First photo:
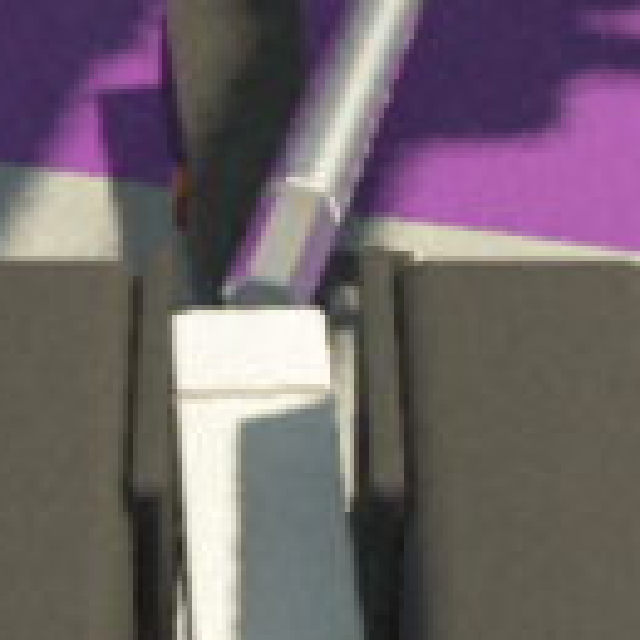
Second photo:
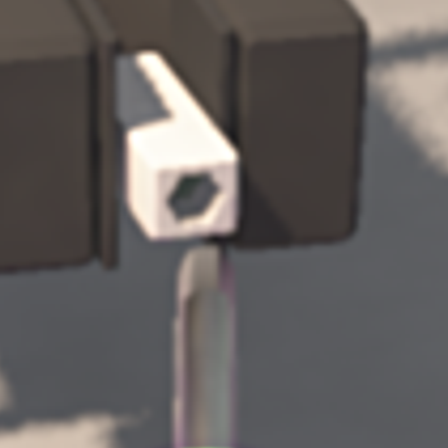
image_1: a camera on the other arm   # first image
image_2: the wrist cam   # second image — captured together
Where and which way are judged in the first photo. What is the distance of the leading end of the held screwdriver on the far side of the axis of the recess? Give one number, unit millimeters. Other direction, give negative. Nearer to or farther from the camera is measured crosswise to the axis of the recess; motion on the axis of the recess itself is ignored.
3.0
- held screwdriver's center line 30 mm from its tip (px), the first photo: (365, 48)

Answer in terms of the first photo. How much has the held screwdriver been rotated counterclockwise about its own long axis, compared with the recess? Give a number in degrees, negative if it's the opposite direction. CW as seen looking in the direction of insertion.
8
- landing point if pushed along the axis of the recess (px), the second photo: (179, 229)
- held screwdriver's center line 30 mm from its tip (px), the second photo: (206, 417)
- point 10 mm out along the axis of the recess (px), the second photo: (226, 241)
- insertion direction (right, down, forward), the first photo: [0.06, 0.62, -0.79]
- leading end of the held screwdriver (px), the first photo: (262, 307)
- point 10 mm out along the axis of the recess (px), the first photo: (235, 260)

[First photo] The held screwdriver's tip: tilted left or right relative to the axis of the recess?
left
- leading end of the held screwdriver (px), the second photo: (206, 268)
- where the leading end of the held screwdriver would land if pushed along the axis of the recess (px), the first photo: (272, 401)
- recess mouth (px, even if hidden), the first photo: (245, 362)
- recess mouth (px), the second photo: (194, 198)

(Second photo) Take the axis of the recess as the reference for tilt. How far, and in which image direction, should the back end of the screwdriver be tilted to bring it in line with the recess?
17° to the right
